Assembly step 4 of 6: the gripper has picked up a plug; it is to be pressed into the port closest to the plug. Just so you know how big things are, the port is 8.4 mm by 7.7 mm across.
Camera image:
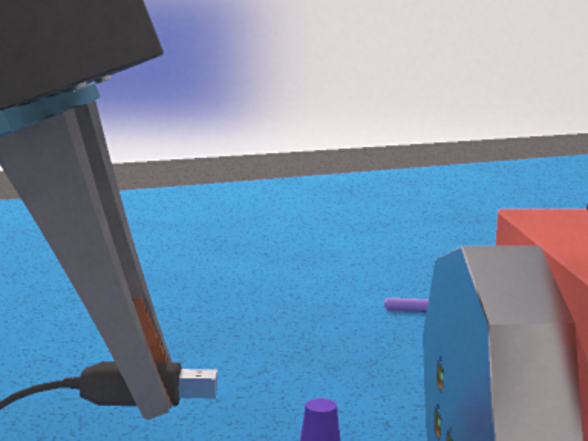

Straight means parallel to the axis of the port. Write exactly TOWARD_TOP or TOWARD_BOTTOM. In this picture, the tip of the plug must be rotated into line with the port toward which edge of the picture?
TOWARD_TOP
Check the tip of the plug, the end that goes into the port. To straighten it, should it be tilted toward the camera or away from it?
Away from it
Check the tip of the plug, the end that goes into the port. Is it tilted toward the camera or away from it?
Toward the camera
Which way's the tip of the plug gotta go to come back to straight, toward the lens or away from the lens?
Away
